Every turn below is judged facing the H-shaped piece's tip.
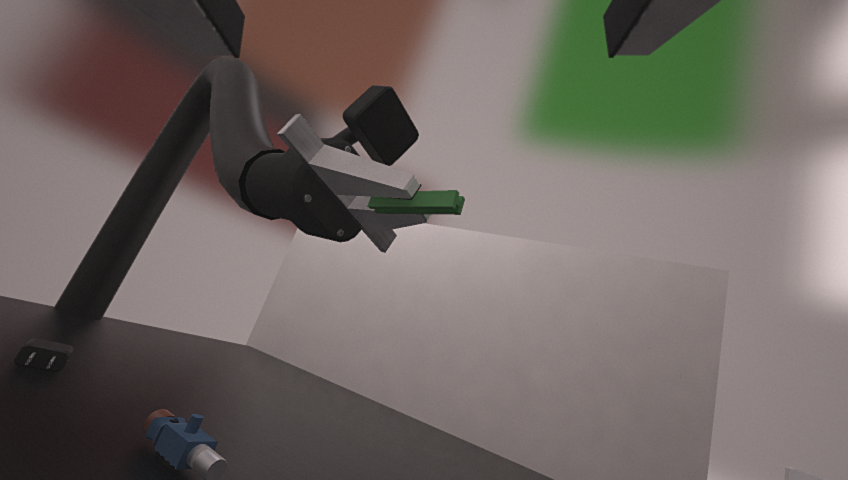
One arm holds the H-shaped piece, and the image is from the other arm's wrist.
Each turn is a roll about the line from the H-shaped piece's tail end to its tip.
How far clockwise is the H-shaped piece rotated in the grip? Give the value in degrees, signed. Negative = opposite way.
-14
